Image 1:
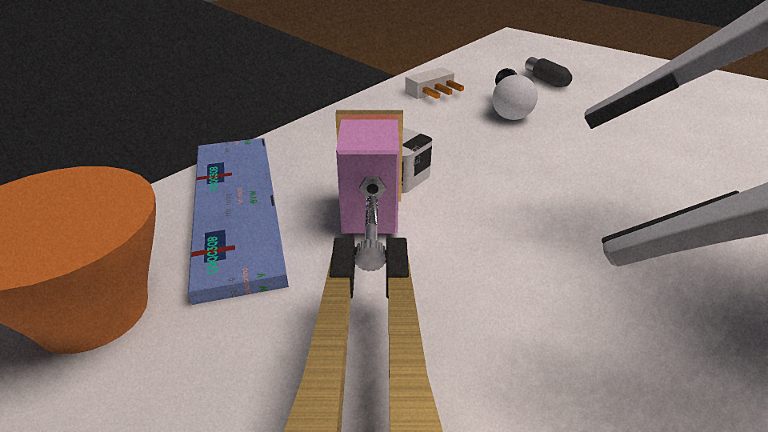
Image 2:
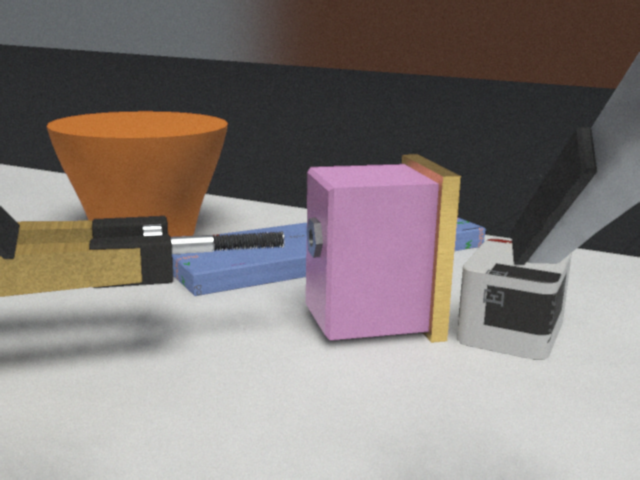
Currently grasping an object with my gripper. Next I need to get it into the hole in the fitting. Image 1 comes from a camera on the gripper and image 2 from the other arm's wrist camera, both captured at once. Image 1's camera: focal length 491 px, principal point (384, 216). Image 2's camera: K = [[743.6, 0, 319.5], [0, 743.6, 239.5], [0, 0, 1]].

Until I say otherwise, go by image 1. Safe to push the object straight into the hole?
Yes. It's lined up and straight, so push it straight in.
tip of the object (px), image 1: (372, 199)
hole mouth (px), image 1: (372, 188)
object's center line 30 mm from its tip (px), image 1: (370, 243)
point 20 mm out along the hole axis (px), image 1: (371, 215)
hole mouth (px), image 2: (311, 237)
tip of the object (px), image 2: (283, 239)
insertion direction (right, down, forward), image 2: [0.97, -0.05, 0.24]
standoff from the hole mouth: 8.4 mm
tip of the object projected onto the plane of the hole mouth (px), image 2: (311, 237)
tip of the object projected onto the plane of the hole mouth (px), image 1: (372, 188)
